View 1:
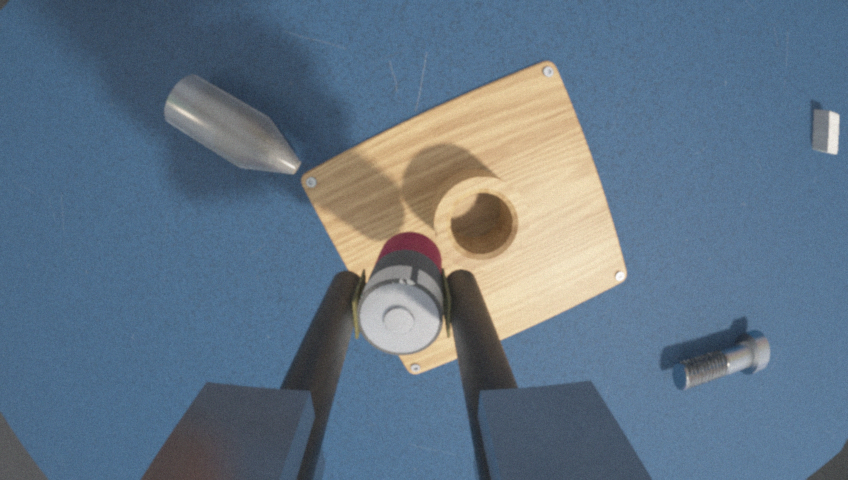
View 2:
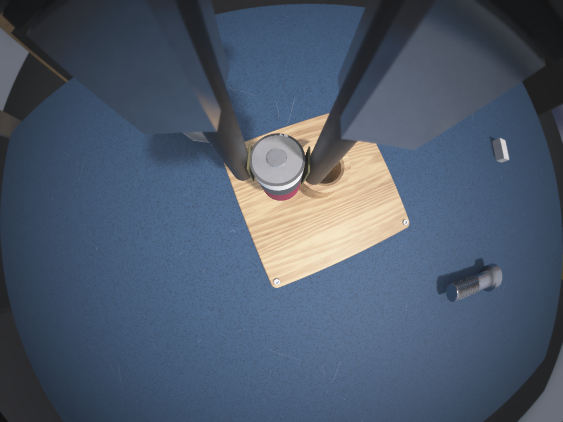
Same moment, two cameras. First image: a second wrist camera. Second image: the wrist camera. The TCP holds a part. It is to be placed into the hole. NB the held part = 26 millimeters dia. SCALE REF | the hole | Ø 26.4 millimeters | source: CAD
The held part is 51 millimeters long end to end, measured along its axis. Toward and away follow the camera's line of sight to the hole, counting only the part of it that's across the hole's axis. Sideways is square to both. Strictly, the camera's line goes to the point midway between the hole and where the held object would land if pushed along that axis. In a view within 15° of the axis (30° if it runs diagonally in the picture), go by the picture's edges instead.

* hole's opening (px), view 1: (482,225)
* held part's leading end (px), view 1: (410,261)
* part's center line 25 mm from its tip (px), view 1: (405,285)
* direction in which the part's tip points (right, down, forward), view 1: [0.03, -0.29, 0.96]
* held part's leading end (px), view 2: (281,181)
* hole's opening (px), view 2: (324,165)
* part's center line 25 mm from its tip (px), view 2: (279,172)
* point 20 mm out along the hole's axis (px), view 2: (330,155)
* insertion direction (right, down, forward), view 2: [-0.02, 0.11, 0.99]
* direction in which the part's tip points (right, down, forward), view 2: [0.02, 0.10, 0.99]
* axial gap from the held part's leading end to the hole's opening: 2.0 mm
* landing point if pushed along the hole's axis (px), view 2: (281,182)
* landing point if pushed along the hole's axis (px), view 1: (410,259)
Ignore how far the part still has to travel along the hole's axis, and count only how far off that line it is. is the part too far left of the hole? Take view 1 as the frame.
yes
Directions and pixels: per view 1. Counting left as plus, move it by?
-32.3 mm
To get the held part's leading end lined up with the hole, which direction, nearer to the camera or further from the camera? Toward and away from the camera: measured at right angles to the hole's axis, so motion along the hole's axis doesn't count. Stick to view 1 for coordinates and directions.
nearer
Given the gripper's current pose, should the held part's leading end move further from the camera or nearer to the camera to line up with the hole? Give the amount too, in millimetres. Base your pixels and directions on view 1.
nearer, 7.9 mm
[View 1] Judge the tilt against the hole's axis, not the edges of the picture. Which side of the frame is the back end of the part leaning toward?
Left
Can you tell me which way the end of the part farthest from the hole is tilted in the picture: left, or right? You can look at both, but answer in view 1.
Left
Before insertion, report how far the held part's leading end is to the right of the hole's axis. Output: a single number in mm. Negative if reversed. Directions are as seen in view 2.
-23.2
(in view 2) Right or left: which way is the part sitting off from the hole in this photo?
left
